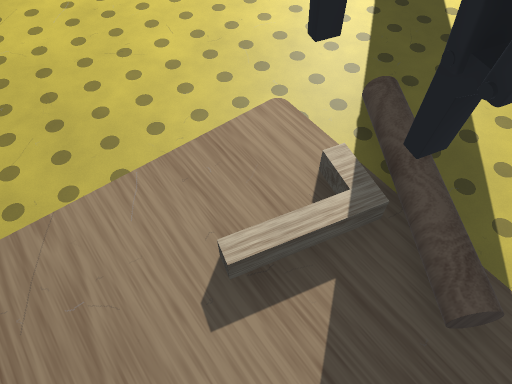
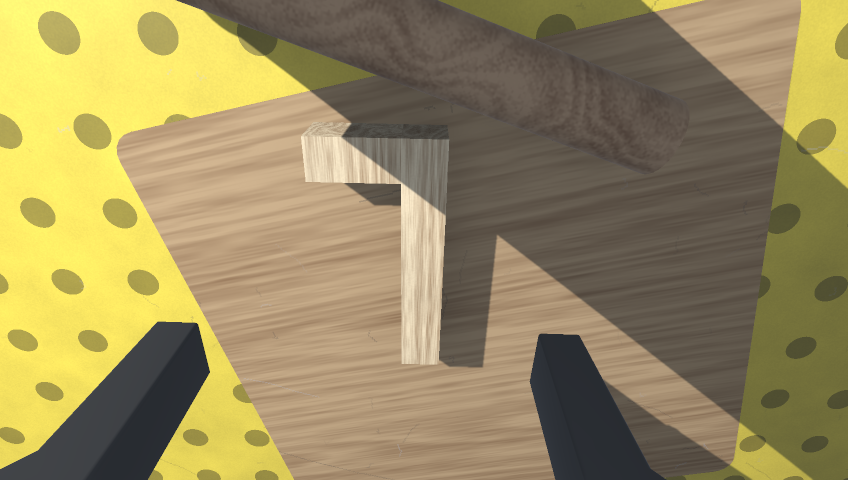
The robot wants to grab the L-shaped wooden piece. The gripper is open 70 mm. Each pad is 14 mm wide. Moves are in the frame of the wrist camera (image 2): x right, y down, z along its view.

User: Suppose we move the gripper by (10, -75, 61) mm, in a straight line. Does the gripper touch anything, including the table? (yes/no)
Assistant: yes

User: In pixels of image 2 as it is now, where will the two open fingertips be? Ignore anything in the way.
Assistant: (319, 88) and (522, 96)

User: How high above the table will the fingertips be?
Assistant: 9 mm
